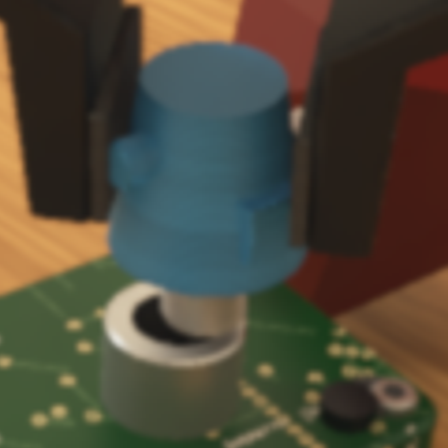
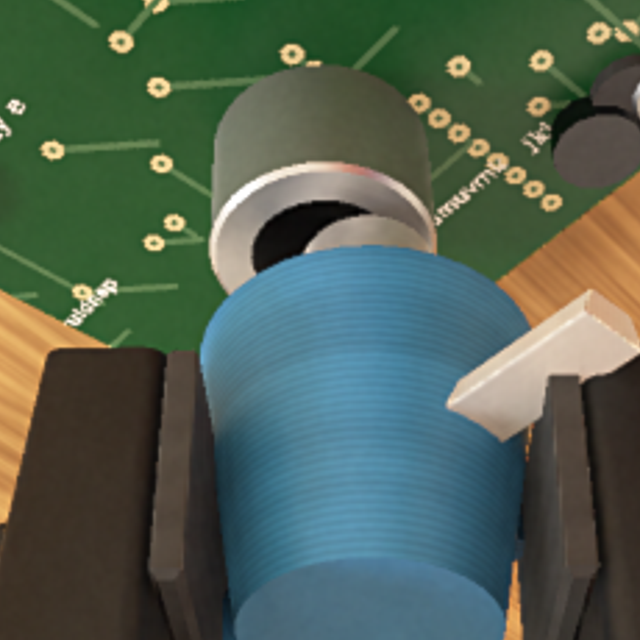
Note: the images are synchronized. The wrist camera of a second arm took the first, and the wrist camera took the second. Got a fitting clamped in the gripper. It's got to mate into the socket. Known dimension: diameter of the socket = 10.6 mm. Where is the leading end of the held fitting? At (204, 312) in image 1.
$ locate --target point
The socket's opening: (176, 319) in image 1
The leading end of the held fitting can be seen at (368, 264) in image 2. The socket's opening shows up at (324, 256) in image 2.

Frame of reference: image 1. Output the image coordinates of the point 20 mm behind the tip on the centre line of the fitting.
(210, 165)
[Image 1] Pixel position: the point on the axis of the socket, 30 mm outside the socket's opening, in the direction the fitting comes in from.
(193, 95)
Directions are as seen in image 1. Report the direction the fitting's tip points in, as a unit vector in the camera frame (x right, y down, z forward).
[-0.04, 0.76, 0.65]
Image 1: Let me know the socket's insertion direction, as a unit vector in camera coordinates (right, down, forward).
[-0.08, 0.75, 0.65]
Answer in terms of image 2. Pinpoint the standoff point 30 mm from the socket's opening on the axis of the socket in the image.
(335, 603)
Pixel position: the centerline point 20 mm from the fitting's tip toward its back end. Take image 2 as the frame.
(369, 484)
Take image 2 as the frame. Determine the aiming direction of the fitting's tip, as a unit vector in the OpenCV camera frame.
[0.00, -0.80, 0.60]
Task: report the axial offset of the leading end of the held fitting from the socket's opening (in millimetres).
1
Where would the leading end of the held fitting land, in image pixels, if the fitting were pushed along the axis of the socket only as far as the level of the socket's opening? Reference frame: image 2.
(367, 251)
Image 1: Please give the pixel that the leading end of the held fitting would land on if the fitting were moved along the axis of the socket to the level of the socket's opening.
(203, 321)
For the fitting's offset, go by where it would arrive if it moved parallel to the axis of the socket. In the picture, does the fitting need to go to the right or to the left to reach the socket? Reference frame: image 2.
It needs to go to the left.
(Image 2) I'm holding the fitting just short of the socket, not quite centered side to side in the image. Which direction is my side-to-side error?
Rightward.
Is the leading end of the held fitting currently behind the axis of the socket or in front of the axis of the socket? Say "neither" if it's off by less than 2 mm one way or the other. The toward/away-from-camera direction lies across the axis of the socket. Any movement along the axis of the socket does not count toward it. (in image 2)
neither
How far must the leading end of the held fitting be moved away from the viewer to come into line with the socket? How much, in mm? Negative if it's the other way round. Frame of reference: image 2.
0
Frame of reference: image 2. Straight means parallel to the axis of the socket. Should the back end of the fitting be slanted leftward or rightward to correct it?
It should be slanted rightward.
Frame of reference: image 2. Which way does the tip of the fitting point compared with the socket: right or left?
Right
